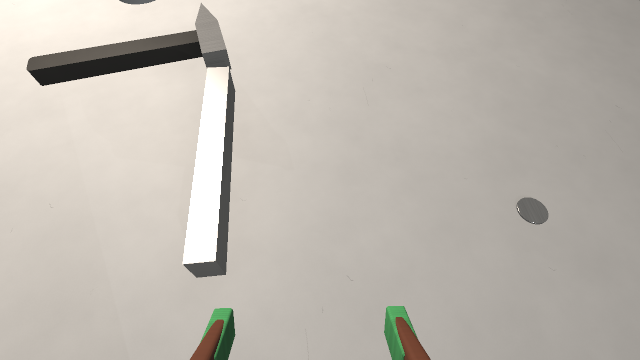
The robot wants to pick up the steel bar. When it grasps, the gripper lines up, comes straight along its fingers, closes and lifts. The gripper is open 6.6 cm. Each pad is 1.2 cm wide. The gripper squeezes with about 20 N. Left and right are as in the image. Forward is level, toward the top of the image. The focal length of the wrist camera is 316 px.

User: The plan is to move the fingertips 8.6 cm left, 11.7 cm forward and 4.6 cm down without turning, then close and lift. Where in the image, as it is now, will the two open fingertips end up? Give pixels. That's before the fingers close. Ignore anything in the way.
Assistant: [155, 163] and [243, 163]

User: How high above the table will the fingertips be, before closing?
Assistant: 4.4 cm

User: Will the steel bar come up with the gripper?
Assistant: No
